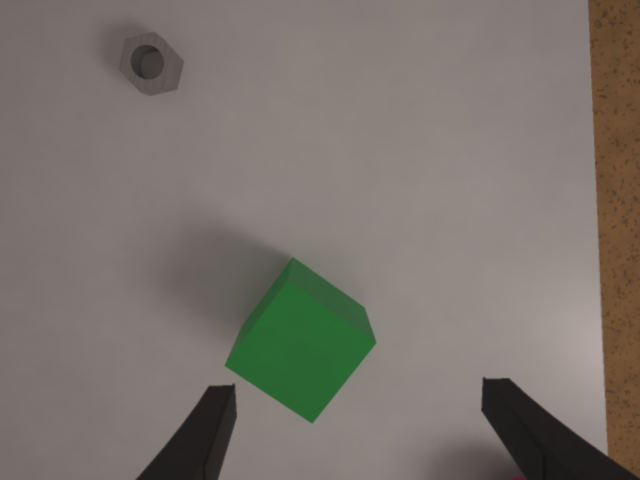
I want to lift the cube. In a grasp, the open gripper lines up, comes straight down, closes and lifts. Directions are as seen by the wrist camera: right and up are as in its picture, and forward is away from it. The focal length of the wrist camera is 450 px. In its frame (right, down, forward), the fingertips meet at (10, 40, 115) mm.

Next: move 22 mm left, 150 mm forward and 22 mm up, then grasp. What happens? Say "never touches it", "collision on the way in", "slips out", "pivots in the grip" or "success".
slips out
